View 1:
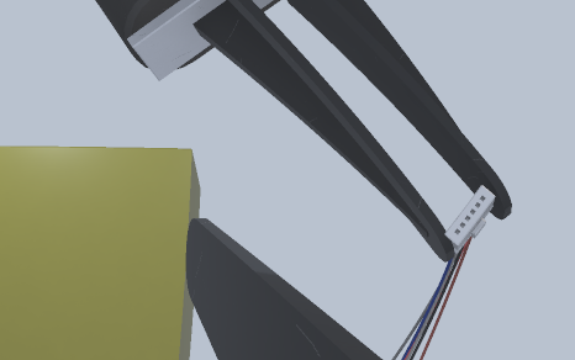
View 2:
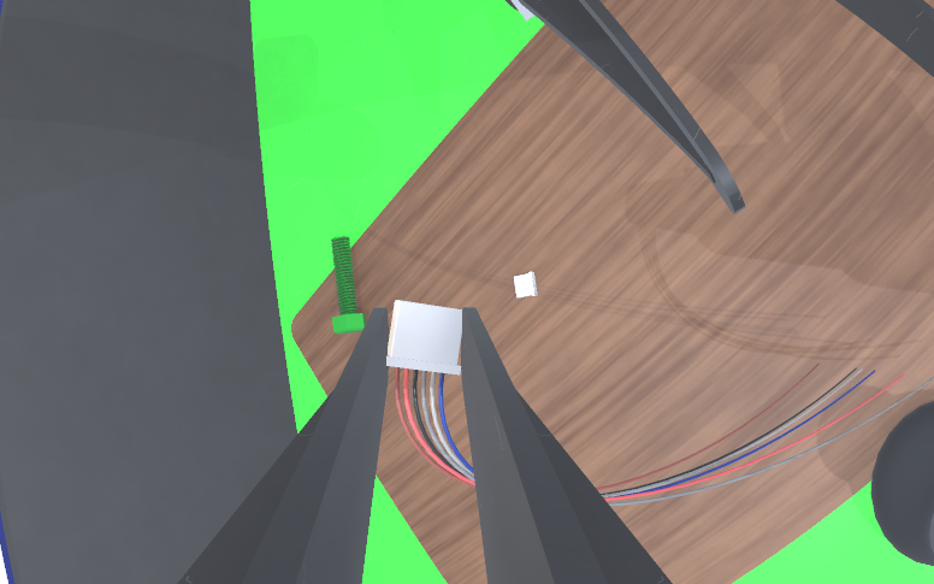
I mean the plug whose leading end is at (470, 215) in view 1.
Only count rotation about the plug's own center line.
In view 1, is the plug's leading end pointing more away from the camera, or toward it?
Toward

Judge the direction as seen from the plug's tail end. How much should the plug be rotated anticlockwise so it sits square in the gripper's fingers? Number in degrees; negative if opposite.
15

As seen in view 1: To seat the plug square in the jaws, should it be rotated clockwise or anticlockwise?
Clockwise
